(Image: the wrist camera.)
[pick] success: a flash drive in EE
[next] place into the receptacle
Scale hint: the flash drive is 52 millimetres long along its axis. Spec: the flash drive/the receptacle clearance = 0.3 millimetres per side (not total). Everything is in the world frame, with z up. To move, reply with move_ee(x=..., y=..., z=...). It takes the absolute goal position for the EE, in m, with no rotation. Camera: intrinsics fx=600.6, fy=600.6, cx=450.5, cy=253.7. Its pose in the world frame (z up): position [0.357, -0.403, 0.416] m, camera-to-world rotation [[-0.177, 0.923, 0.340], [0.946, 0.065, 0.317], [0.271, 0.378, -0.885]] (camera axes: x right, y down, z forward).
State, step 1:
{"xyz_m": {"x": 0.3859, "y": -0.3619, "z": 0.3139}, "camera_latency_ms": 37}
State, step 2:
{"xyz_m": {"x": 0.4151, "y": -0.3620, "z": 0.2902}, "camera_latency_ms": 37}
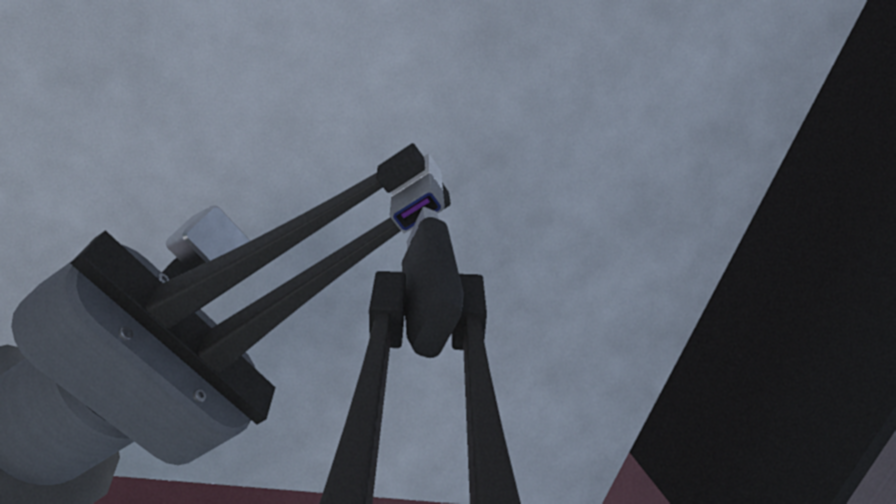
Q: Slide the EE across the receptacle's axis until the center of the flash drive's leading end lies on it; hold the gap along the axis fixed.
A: move_ee(x=0.4160, y=-0.3631, z=0.2898)
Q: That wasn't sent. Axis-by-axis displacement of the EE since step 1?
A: {"x": 0.0292, "y": -0.0001, "z": -0.0237}
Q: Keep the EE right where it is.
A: move_ee(x=0.4151, y=-0.3620, z=0.2902)
